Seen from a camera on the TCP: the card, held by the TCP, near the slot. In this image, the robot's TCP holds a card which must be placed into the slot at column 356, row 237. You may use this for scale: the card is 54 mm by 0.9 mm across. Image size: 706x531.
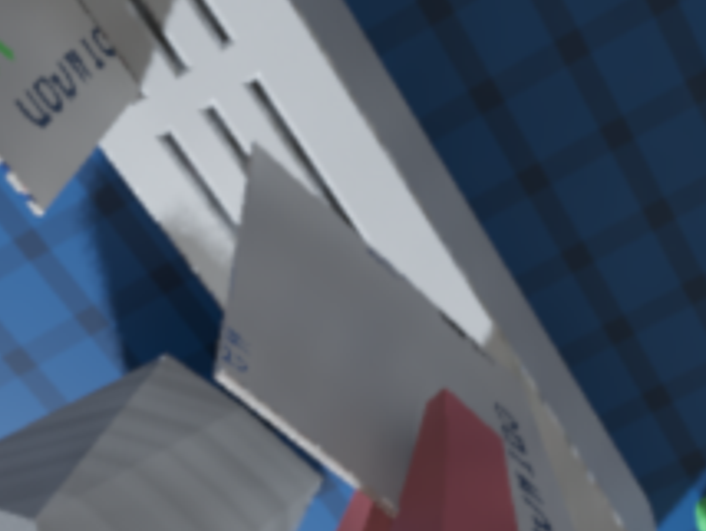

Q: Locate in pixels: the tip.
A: (393, 269)

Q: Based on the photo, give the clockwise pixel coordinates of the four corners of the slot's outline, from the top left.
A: (251, 88), (260, 83), (450, 369), (441, 373)

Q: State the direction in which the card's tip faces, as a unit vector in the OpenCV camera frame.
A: [-0.17, -0.47, 0.87]

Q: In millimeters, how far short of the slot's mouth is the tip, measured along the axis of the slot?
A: 9 mm

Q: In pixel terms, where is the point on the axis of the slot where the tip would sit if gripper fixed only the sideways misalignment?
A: (352, 259)

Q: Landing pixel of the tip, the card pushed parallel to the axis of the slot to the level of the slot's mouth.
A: (396, 247)

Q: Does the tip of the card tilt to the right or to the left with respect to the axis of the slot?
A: left

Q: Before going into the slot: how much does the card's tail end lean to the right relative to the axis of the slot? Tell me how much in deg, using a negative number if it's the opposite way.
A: +5

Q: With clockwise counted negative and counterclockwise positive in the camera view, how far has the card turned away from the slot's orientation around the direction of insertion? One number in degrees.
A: +14°

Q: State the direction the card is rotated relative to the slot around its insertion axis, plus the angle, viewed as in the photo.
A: counterclockwise, 14°

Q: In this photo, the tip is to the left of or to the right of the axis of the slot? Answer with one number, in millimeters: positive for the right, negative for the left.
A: +6

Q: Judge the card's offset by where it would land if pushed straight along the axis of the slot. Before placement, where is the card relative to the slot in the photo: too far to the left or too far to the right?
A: It's too far to the right.

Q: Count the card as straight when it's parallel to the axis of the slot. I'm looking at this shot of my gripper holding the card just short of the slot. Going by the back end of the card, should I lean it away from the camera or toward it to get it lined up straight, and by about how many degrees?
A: Away from the camera, 4°

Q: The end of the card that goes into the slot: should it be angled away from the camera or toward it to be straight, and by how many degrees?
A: Toward the camera, 4°

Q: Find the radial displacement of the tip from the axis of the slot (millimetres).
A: 6
